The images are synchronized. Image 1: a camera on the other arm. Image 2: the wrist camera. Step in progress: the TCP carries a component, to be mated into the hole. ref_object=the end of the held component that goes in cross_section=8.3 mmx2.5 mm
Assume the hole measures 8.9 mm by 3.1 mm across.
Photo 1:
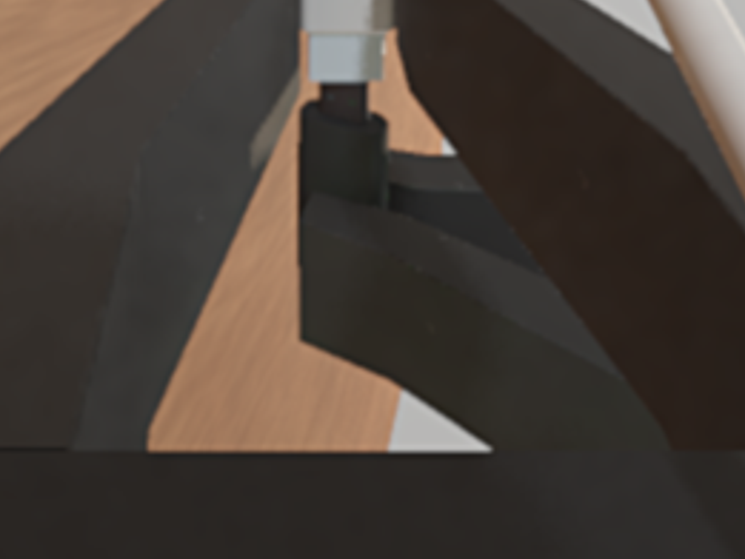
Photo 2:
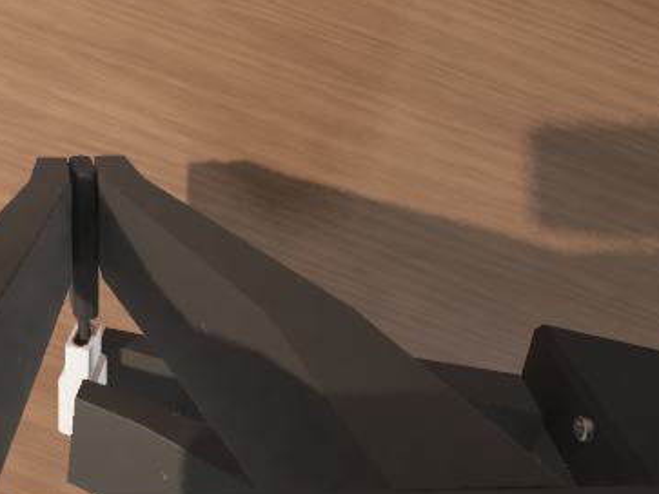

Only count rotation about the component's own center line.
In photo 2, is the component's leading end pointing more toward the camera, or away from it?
Away

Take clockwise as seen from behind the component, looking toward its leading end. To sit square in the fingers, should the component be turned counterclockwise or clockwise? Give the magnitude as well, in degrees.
2 degrees clockwise

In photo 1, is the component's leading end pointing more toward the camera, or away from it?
Toward

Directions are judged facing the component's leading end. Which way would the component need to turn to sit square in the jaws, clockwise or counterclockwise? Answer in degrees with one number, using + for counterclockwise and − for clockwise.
2

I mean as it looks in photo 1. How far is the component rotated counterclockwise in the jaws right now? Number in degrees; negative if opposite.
-2

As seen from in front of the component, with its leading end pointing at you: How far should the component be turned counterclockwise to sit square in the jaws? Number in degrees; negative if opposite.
2
